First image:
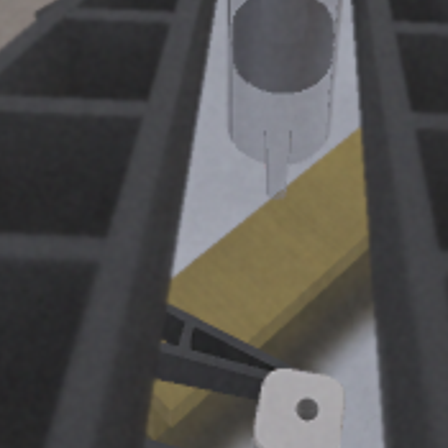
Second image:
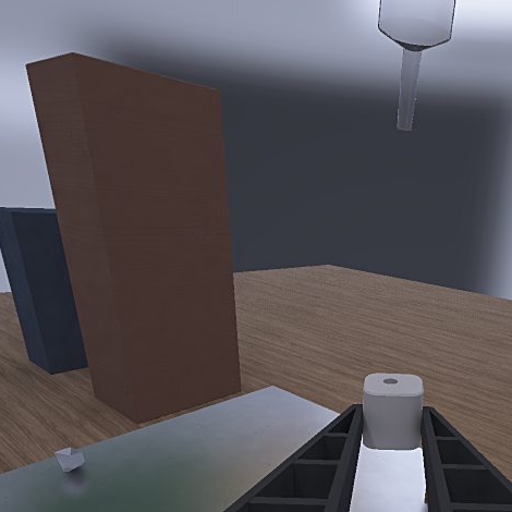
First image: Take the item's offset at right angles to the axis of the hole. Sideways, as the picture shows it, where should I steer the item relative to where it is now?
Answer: Further right
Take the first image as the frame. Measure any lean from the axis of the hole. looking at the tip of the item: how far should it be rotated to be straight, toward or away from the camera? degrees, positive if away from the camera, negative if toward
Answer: -5°
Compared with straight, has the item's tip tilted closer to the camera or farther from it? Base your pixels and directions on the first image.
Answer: Farther from the camera.
